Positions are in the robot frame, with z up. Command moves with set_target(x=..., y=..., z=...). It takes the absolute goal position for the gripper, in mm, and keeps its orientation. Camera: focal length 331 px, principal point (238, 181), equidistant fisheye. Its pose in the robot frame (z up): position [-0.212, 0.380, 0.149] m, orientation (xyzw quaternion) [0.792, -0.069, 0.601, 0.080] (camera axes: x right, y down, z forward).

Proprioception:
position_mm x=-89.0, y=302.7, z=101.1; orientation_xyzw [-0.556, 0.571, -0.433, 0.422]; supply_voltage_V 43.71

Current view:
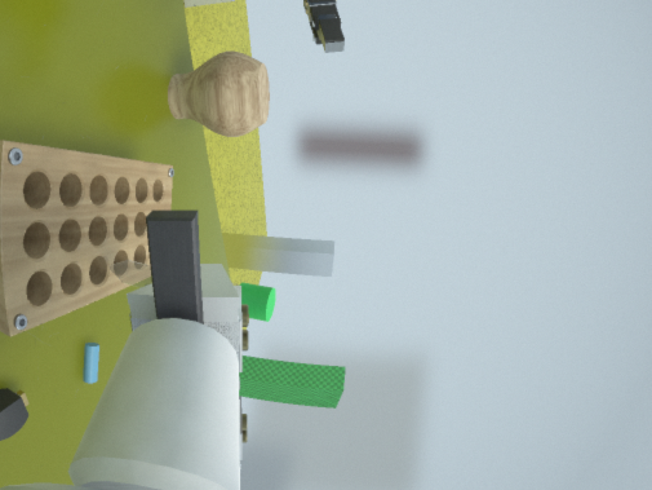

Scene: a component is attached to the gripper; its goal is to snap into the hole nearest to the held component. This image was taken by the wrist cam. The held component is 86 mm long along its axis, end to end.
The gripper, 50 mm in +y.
set_target(x=-89.0, y=352.7, z=101.1)
